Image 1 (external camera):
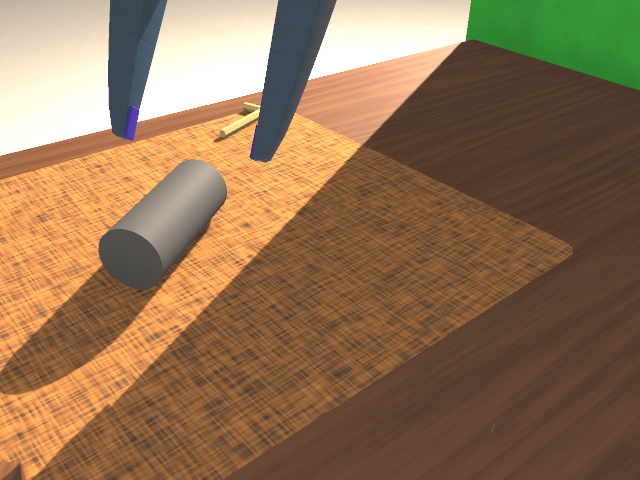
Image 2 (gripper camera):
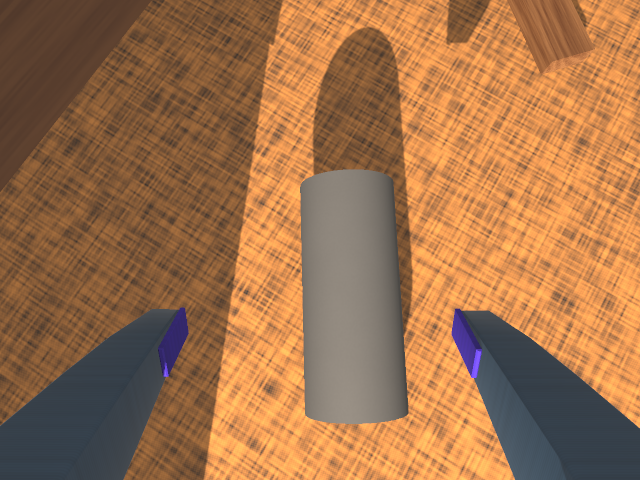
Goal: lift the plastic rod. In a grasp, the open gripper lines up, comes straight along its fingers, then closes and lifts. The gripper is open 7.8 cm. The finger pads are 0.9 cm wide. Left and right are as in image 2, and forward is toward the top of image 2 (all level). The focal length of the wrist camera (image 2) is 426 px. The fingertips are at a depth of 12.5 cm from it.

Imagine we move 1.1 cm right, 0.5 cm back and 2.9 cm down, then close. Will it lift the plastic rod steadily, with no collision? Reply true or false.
false

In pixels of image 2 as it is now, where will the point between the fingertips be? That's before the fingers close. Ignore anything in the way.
(351, 337)
